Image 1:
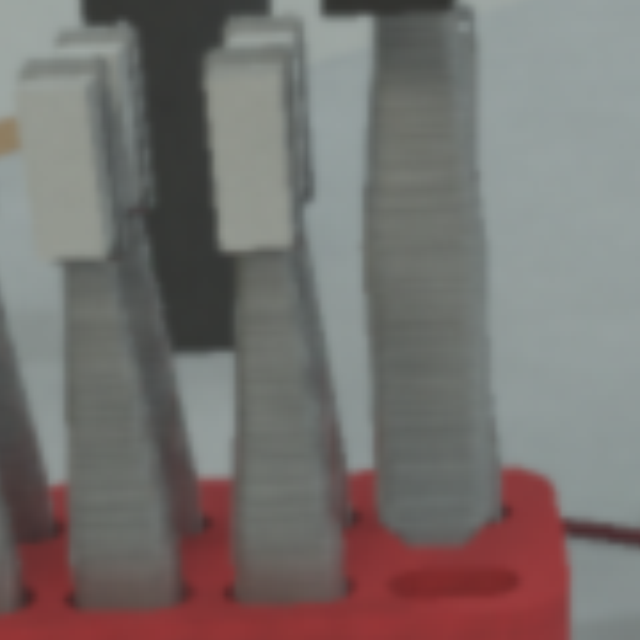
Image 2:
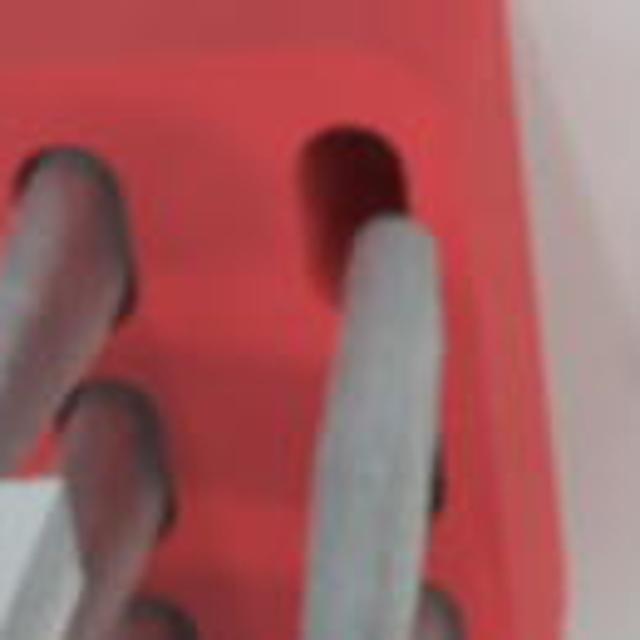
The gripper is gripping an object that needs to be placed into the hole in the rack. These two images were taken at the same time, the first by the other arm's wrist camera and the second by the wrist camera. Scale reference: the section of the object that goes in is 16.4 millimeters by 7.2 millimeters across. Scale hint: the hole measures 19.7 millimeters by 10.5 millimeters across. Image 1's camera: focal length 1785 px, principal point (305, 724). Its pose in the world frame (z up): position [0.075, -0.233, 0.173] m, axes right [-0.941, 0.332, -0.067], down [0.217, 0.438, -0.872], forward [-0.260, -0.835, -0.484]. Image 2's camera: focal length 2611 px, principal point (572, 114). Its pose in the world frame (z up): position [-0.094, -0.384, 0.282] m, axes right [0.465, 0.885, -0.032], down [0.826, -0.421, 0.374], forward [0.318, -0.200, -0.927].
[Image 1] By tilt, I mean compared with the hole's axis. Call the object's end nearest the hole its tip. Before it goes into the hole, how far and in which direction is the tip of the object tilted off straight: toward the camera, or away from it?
2° away from the camera

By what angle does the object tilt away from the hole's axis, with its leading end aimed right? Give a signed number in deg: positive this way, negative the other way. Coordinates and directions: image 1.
0

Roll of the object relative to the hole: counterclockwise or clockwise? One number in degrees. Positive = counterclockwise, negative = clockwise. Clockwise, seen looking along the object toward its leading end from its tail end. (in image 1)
-3

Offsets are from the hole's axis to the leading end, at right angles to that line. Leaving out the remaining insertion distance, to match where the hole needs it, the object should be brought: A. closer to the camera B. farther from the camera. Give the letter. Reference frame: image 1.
B
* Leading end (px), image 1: (436, 540)
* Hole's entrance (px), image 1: (453, 582)
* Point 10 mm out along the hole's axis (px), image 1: (451, 519)
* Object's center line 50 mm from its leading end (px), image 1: (421, 185)
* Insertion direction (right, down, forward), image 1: [0.07, 0.87, 0.48]
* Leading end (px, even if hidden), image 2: (401, 282)
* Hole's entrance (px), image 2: (355, 222)
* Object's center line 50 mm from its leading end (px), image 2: (358, 587)
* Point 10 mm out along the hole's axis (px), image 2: (343, 268)
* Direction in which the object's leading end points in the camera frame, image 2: [0.00, -0.38, 0.93]
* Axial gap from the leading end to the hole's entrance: 8.9 mm
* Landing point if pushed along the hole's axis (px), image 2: (409, 240)
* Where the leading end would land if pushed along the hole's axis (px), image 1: (438, 597)

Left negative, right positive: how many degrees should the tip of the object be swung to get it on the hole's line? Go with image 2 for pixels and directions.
2°

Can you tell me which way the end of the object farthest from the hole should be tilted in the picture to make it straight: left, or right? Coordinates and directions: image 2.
Left
